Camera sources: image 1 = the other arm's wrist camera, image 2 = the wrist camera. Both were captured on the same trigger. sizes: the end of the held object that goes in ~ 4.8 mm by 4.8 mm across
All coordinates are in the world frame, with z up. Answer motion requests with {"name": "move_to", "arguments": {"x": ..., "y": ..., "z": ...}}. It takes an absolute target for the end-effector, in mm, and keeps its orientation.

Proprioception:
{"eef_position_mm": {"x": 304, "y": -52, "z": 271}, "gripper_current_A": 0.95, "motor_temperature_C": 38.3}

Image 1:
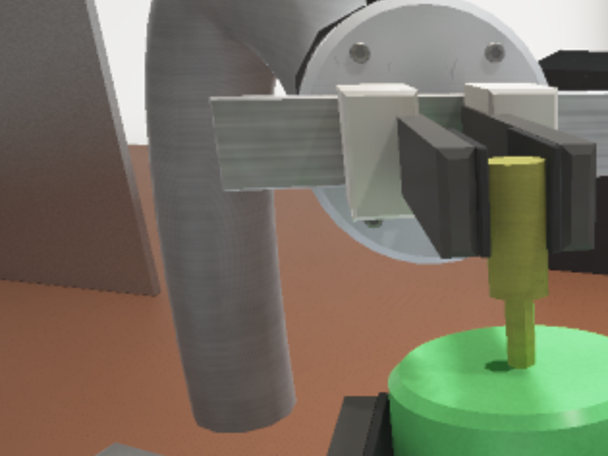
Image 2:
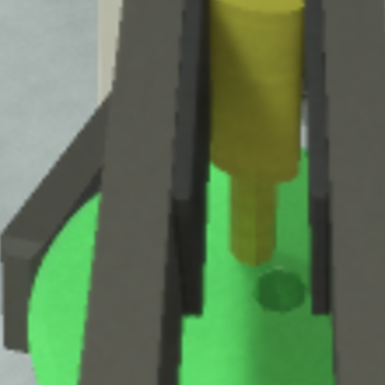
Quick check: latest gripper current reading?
0.95 A
